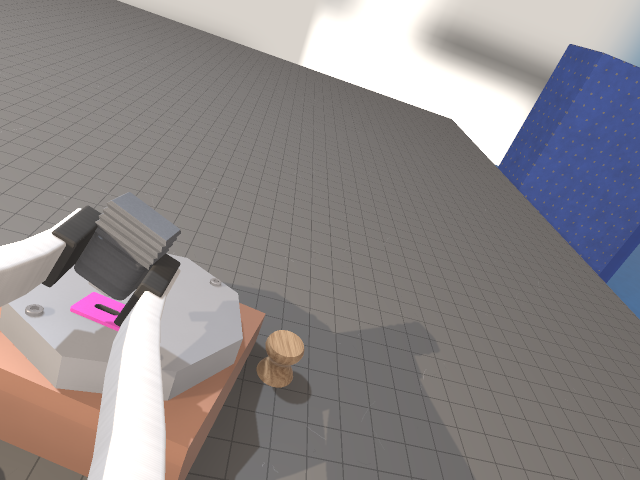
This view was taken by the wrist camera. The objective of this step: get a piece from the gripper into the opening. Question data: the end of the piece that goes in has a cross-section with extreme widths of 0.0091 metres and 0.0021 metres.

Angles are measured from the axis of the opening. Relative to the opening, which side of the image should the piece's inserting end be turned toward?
Right

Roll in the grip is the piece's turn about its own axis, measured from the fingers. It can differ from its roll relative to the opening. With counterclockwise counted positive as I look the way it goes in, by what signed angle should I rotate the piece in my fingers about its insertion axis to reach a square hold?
8°

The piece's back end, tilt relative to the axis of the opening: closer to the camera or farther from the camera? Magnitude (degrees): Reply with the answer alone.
Closer, 9°

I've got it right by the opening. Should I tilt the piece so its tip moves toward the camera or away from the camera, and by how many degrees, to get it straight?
Tip toward the camera, 9°

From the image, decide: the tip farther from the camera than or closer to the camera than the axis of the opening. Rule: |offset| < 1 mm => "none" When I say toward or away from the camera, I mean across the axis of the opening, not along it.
Closer

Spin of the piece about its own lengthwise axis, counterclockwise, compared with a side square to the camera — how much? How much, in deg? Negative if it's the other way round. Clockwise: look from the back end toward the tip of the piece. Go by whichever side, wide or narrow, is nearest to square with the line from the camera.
-13

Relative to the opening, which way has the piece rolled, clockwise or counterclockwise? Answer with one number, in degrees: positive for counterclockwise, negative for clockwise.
3

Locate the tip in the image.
(99, 289)

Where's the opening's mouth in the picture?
(107, 309)

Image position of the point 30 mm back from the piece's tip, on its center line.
(139, 228)

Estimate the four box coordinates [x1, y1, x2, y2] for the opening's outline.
[95, 304, 119, 315]

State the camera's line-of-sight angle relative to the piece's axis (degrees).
50°

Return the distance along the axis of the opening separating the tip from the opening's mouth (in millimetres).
13 mm

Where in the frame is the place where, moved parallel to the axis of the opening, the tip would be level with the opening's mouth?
(92, 320)
